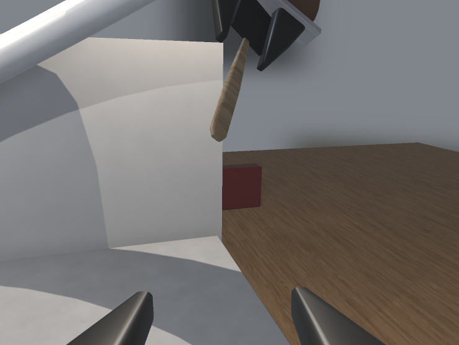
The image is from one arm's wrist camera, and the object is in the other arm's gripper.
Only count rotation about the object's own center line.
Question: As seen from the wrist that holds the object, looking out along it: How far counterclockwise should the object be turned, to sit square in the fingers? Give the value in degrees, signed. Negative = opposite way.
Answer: -12.9
